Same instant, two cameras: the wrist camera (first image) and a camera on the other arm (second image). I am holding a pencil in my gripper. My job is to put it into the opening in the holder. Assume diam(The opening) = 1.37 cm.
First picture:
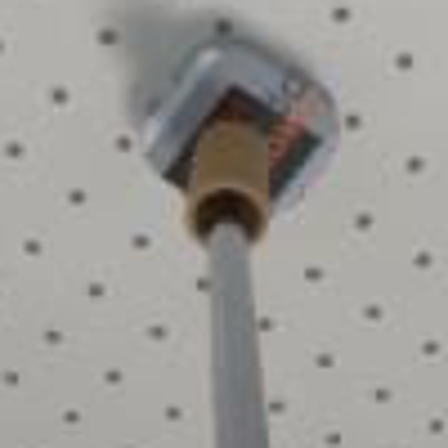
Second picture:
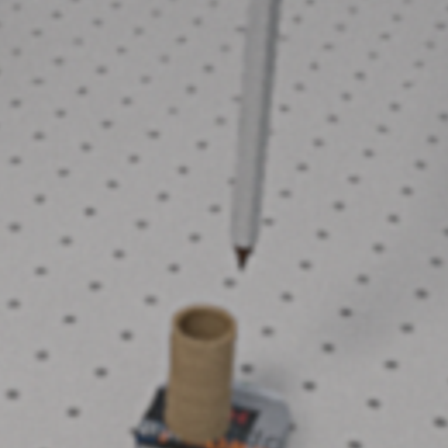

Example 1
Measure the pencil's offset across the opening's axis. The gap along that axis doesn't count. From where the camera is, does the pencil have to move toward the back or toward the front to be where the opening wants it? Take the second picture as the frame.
front

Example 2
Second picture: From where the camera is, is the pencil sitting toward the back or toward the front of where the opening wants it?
back

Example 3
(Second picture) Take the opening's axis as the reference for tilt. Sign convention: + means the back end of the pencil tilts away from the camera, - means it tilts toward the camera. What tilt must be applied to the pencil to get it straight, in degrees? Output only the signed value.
+4.1

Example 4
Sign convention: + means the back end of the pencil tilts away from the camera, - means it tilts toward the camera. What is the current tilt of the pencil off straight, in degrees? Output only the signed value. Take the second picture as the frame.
-4.1

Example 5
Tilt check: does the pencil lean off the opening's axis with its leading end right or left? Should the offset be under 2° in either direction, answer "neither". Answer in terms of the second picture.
neither

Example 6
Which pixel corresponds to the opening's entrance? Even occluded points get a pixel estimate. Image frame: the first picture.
(227, 218)

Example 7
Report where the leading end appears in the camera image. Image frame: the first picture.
(225, 214)

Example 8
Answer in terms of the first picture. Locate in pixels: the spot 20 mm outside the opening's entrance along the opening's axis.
(223, 265)

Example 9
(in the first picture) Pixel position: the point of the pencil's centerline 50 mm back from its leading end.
(236, 366)

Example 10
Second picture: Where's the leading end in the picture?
(241, 270)

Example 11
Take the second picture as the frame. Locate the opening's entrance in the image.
(204, 324)

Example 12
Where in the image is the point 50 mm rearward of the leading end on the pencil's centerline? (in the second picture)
(256, 92)

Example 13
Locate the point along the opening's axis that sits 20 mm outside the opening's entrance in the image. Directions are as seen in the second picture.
(208, 258)

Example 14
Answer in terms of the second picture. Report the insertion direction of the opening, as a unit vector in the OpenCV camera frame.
[0.00, 0.74, 0.67]

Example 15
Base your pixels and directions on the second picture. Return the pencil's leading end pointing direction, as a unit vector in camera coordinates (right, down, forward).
[0.01, 0.69, 0.73]

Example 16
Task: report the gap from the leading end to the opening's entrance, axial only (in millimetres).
15 mm

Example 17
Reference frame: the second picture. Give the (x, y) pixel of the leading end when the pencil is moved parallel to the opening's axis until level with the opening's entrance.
(236, 319)

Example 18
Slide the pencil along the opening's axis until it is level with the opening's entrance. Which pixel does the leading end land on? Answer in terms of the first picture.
(228, 181)

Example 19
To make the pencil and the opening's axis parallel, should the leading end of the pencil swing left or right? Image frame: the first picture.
Right
